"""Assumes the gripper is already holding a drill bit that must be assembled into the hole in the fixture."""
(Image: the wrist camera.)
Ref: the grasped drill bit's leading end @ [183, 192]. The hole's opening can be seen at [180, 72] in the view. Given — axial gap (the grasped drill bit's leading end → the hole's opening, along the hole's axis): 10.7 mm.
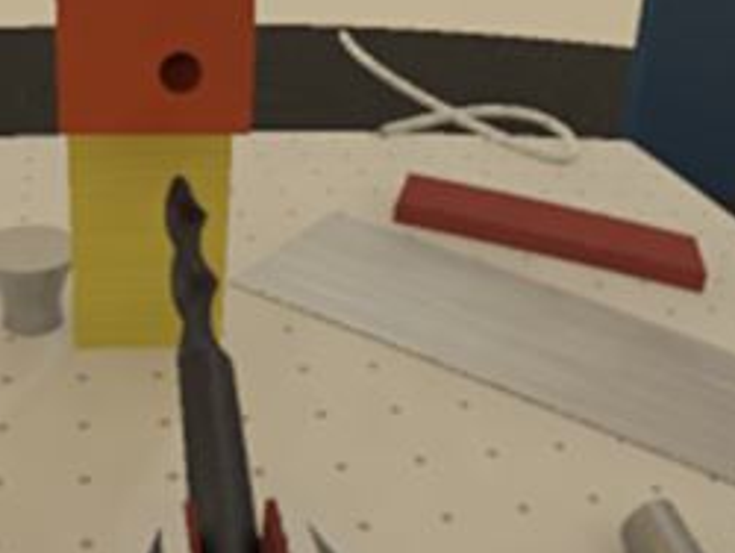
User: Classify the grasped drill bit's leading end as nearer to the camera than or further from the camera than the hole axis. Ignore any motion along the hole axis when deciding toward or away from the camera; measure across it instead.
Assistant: Further
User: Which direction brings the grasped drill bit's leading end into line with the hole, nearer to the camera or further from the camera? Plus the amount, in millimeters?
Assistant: 26.1 mm nearer
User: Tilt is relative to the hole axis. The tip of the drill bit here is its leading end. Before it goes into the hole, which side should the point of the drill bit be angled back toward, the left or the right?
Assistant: It should be angled back toward the left.
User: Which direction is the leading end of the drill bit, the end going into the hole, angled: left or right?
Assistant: right
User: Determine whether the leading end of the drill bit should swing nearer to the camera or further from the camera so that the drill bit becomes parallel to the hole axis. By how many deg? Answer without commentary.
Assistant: 6 deg further
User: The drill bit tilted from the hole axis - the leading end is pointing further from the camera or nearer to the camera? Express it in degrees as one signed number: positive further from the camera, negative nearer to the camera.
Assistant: -6
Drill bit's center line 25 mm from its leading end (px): [190, 250]
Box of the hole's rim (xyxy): [158, 51, 202, 93]
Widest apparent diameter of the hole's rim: 44 px
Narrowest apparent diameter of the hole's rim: 42 px
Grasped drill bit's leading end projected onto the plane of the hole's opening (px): [179, 175]
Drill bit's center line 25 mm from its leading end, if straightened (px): [191, 238]
